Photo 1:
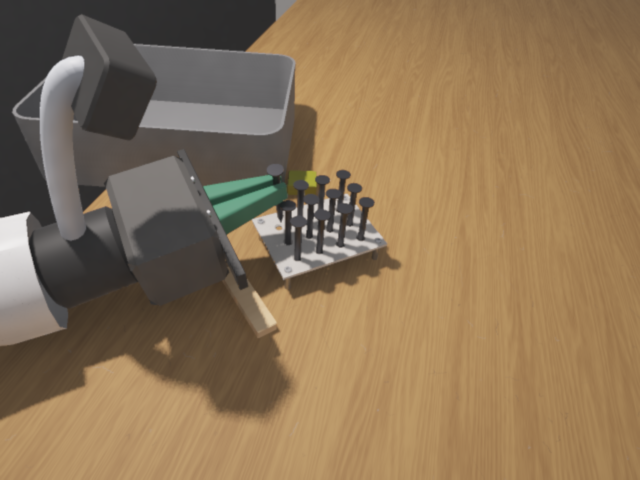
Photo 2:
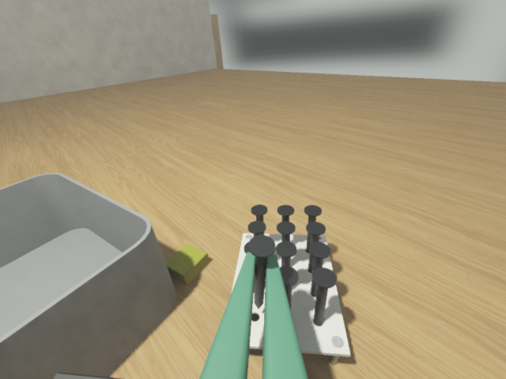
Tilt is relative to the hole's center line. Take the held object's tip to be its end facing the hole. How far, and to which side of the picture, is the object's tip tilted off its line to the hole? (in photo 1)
3.8° to the right

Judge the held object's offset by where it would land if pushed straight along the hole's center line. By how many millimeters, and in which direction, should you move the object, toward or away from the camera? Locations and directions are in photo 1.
2 mm away from the camera

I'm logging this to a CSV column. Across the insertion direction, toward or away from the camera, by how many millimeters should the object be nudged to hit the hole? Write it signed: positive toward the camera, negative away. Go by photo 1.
-2

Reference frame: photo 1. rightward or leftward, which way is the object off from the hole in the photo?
rightward

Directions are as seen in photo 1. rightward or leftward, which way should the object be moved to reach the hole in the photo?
leftward

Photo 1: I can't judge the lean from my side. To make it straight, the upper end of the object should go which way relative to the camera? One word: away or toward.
away

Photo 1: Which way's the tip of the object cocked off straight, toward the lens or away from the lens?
Away
